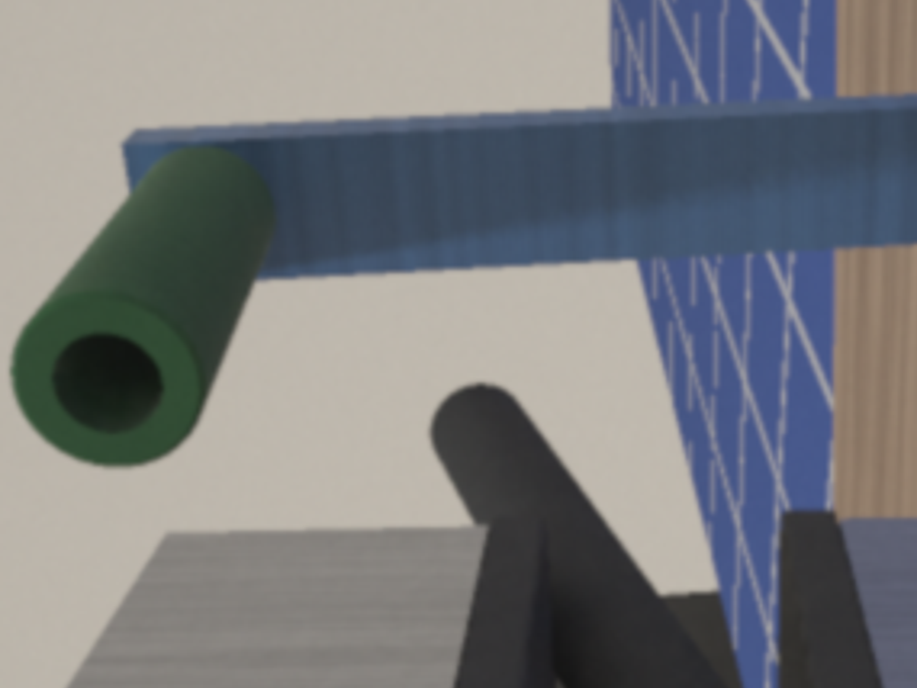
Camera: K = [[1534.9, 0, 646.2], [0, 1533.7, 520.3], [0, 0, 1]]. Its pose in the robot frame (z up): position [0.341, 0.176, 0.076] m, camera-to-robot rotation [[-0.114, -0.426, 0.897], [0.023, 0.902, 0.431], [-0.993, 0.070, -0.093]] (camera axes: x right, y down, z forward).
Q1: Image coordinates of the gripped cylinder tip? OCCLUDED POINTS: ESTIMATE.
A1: [475, 425]
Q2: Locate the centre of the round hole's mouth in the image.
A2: [108, 383]
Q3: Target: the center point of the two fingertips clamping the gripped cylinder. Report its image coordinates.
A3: [665, 613]
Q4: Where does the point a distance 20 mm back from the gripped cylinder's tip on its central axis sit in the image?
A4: [566, 568]
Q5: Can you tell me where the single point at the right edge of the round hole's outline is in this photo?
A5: [162, 398]
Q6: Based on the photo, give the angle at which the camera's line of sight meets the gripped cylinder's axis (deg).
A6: 24
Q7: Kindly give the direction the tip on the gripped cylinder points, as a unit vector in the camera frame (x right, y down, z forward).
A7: [-0.32, -0.40, 0.86]
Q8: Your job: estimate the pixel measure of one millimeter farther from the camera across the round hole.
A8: 15.3
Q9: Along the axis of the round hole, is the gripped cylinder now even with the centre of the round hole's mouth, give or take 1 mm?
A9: No
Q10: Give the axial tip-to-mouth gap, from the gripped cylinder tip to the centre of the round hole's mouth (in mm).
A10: 4
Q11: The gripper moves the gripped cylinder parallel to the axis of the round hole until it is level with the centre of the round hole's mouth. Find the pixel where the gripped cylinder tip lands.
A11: [474, 400]
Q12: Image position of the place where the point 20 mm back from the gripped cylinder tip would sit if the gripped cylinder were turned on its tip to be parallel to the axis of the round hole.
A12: [481, 579]
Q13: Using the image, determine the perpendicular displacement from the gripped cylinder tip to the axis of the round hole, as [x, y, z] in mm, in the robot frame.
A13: [0.0, -2.5, 21.8]
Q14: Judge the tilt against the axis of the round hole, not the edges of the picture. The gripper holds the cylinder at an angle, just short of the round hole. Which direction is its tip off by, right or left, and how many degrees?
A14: Left, 11 degrees
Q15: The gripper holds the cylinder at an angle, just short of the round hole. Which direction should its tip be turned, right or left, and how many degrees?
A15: Right, 11 degrees
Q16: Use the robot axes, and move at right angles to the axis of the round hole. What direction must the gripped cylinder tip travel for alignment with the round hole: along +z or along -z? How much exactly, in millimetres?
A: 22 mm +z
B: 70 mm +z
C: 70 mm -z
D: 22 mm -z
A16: A
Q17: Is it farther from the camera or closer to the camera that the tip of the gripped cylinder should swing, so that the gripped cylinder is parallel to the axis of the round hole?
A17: Closer
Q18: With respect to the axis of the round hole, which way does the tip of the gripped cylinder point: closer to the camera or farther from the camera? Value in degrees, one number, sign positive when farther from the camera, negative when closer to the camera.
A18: 4
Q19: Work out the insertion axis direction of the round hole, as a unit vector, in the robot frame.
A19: [1.00, 0.00, 0.00]
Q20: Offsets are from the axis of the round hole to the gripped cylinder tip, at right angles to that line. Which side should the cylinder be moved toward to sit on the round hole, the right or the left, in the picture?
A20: left
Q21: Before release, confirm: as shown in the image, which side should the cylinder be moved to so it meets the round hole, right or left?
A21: Left
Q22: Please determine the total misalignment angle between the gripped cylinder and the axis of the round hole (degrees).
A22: 12
